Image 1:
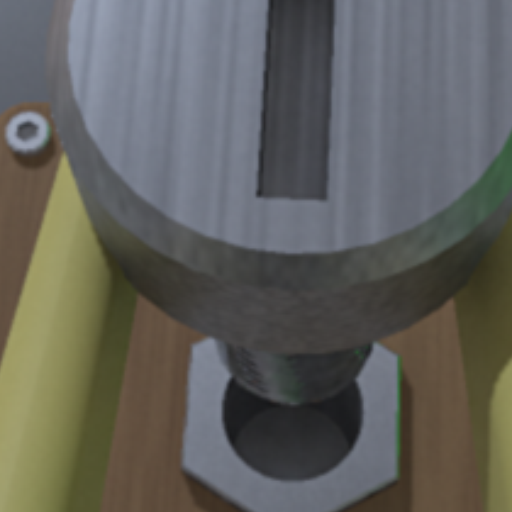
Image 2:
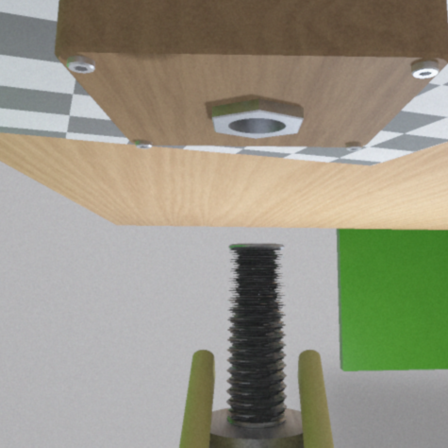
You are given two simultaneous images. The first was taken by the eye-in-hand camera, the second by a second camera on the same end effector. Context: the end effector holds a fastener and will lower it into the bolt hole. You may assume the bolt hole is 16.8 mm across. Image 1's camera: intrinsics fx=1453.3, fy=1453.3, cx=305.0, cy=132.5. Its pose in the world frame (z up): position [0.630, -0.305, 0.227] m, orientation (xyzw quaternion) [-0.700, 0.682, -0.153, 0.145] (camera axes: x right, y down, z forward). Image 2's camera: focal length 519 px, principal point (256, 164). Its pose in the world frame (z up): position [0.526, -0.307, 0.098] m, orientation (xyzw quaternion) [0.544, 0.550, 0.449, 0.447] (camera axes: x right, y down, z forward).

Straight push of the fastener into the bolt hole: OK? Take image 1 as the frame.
Yes. It's lined up and straight, so slide it straight in.
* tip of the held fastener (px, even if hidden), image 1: (295, 326)
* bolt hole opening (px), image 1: (292, 410)
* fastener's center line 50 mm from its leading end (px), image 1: (299, 105)
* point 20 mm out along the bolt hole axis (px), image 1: (294, 364)
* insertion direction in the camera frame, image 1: [-0.02, 0.41, 0.91]
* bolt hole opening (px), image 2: (257, 126)
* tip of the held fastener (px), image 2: (256, 244)
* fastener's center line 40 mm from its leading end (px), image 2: (256, 400)
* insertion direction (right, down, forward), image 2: [0.00, -0.98, 0.20]
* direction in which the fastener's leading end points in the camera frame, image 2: [0.00, -0.98, 0.20]
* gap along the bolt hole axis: 33.7 mm
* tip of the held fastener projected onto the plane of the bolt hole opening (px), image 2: (257, 126)
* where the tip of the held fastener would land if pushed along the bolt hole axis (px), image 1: (292, 410)
